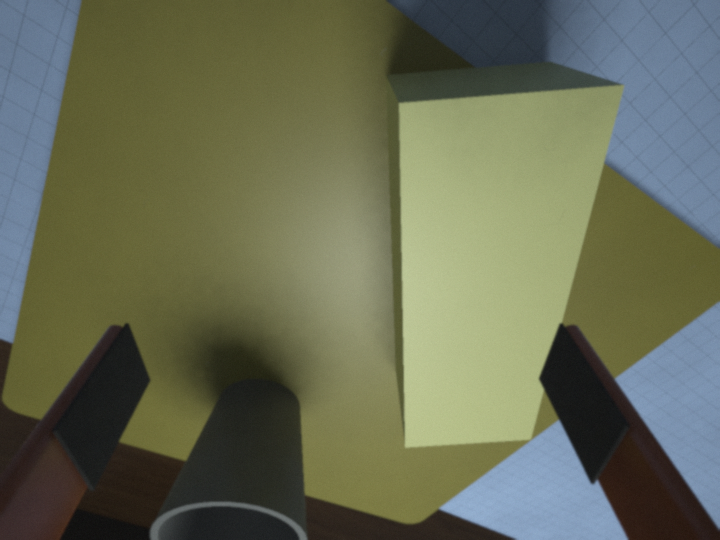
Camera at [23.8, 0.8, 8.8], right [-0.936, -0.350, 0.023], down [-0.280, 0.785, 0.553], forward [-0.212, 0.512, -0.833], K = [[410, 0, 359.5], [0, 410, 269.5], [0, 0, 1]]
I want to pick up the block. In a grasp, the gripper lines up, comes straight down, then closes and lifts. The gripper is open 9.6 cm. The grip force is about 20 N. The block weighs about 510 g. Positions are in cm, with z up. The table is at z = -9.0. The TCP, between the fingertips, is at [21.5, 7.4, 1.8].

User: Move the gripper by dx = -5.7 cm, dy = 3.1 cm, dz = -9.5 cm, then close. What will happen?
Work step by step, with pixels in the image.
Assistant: Open fingertips: [339, 284] and [530, 285]
Their height above the table: 1.3 cm
Way in: clear.
The fingers overlap it by 3.9 cm from their tips.
Width at the pads: 6.5 cm
Once gripped, the pads press on it head-on.
Weight: about 510 g
Center of mass: [467, 281], 1.2 cm horizontally from the middle of where it's gripped
The pads can hold that.
Answer: It's held firmly, and lifts cleanly.
